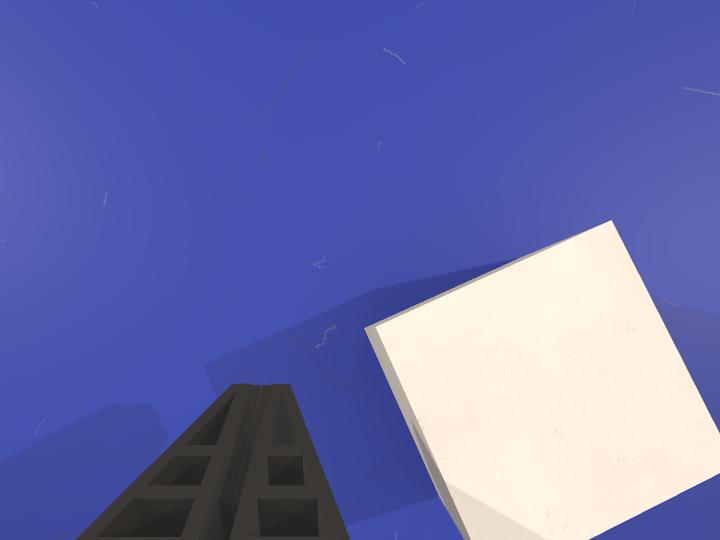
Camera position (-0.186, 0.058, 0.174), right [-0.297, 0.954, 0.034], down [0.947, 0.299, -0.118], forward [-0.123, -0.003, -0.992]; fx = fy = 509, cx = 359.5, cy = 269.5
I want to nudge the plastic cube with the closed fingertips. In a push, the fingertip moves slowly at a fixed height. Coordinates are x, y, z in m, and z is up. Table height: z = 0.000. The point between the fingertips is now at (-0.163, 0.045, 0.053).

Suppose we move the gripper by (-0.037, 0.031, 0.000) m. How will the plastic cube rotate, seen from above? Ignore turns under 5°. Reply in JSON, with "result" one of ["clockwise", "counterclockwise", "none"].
{"result": "clockwise"}
